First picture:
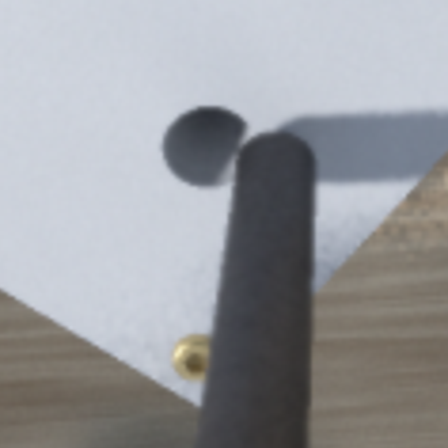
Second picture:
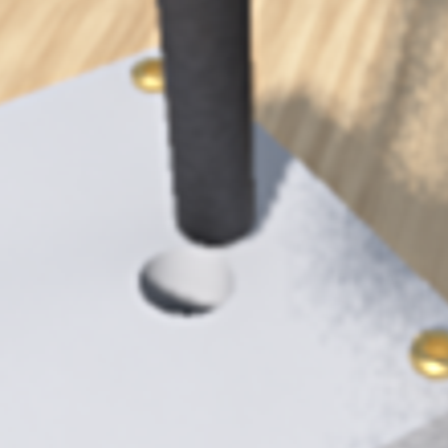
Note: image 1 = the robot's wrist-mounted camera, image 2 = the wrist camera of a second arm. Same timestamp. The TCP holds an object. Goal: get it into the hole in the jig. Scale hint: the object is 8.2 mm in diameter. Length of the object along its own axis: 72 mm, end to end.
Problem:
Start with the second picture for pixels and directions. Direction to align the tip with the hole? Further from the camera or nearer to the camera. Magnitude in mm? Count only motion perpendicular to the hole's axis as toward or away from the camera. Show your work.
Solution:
The second picture: tip at (215, 222), hole at (186, 281)
The first picture: tip at (276, 162), hole at (208, 147)
Let g be the gap along the axis, d the offset away from the second picture's camera, and s the offset to the right in the second picture
s ≈ 2.8 mm
In the second picture it looks 5.9 mm out along the axis: 0.71 g + 0.71 d - 0.01 s = 5.9
In the first picture it looks 6.7 mm across the axis (right is positive): 0.96 d + 0.28 s = 6.7
Solving: g = 2.2 mm, d = 6.2 mm
So: Nearer, 6.2 mm
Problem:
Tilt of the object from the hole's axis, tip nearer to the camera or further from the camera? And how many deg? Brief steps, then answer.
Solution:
Tip at (215, 222)
20 mm back along its center line: (207, 76)
If it were straight, that would be at (218, 59)
The difference has a component of 15.3 px nearer to the camera
At about 6.52 px/mm, that's 15.3 / 6.52 = 2.3 mm
Its back end leans asin(2.3 / 20) = 7° that way, so its tip points further from the camera
So: Further, 7 deg
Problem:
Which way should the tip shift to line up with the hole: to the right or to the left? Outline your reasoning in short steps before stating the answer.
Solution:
Tip at (215, 222), hole at (186, 281)
Gap along the axis ≈ 2.2 mm
Pushed straight in, it lands at (214, 238)
Its miss has a component of 28.0 px to the right
Scale that way ≈ 10.06 px/mm
Offset = 28.0 / 10.06 = 2.8 mm
So: Left
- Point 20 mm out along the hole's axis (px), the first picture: (216, 264)
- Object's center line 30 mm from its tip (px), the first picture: (259, 358)
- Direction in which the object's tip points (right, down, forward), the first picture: [0.08, -0.34, 0.94]
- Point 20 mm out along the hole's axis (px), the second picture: (186, 120)
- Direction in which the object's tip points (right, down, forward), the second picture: [0.11, 0.57, 0.81]
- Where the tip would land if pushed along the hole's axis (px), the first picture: (275, 151)
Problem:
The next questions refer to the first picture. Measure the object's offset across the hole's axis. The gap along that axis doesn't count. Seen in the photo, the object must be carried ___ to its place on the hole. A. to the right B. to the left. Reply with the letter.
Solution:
B
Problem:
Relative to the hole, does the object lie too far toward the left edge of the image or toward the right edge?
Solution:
It lies too far toward the right edge.
